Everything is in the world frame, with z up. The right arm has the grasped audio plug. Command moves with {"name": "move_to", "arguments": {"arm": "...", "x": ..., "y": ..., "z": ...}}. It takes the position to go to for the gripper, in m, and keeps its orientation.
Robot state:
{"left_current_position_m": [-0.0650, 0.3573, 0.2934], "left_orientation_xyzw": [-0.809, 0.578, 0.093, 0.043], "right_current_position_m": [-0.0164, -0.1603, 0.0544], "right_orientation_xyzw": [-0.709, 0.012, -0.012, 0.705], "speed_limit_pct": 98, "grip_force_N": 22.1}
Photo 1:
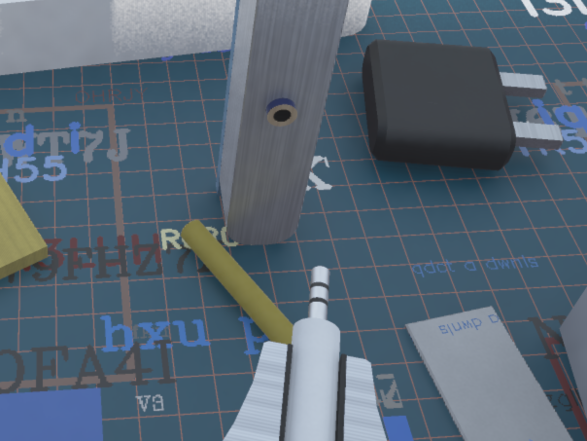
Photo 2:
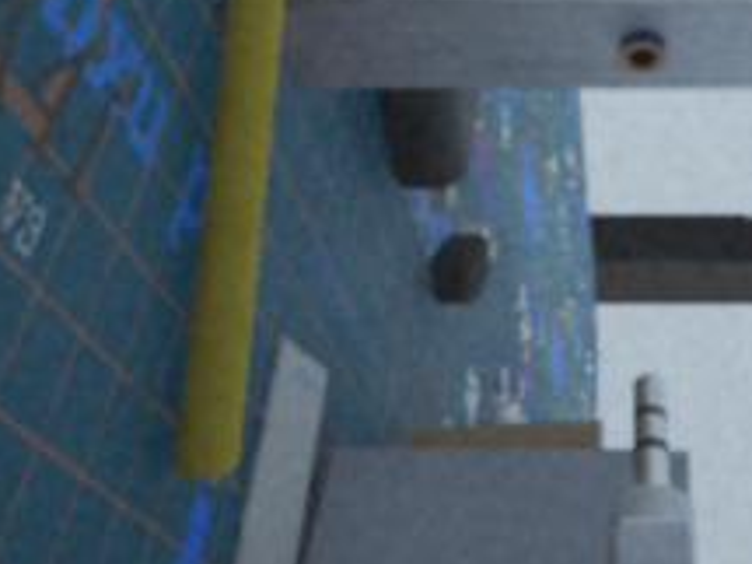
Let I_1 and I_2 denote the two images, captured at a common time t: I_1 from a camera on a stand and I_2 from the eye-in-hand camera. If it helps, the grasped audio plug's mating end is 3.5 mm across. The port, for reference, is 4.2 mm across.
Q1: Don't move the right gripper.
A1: {"name": "move_to", "arguments": {"arm": "right", "x": -0.0164, "y": -0.1603, "z": 0.0544}}
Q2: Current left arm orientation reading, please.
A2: [-0.809, 0.578, 0.093, 0.043]
